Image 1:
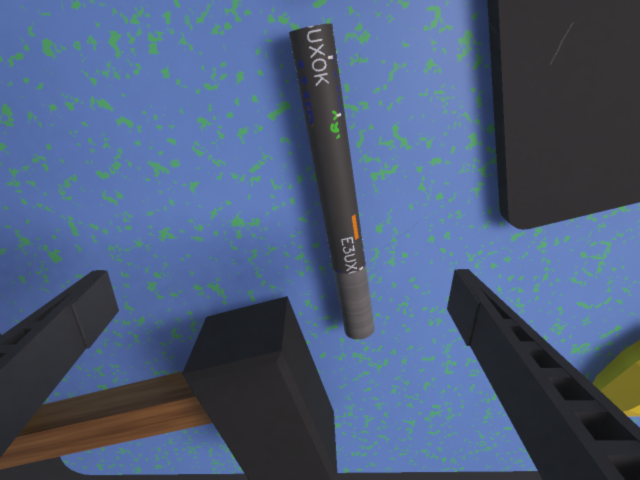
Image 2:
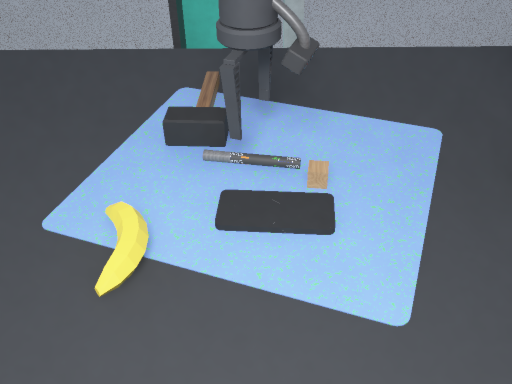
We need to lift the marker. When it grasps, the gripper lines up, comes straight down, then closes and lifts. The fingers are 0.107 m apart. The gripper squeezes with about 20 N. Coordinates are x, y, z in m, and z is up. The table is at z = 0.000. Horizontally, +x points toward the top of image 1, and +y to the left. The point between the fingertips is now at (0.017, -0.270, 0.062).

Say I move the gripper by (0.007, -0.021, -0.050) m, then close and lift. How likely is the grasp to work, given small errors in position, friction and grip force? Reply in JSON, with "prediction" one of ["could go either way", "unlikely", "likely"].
{"prediction": "could go either way"}
